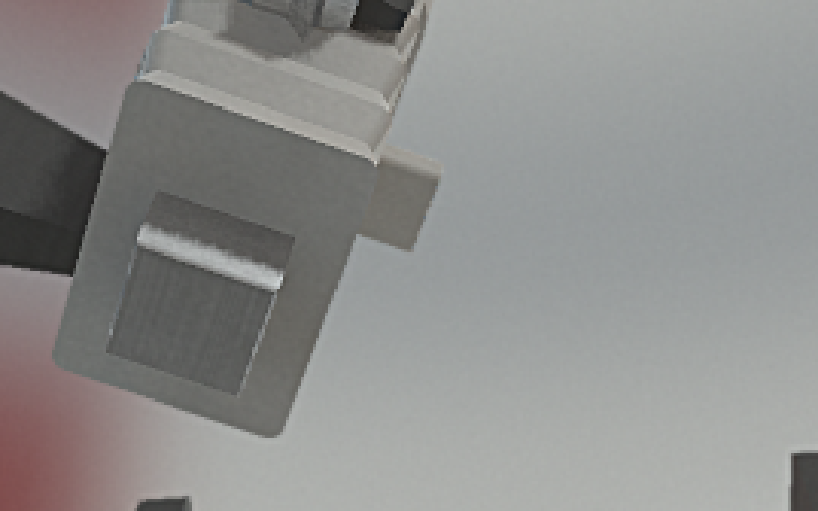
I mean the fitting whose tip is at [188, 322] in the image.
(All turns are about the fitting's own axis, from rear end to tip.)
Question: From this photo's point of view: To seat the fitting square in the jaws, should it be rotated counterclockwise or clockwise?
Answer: clockwise
